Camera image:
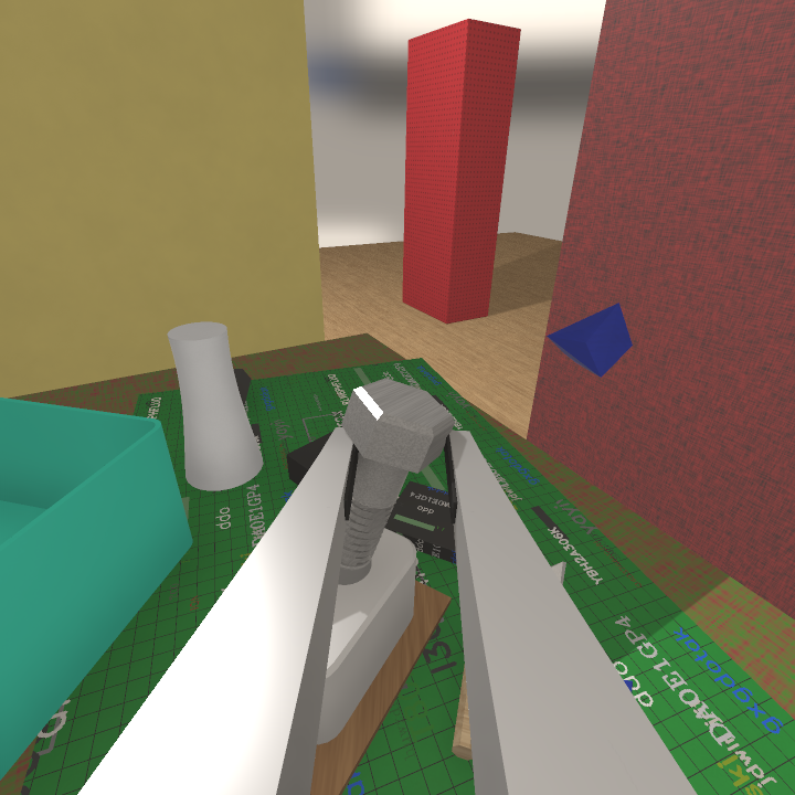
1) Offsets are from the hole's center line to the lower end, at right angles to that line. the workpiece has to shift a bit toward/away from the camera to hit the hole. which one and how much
away, 1.8 mm
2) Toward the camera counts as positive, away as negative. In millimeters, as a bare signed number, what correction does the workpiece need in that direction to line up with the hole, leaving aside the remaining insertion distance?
-1.8
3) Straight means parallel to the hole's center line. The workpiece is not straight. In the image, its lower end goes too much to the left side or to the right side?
left
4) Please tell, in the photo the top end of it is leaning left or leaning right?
right
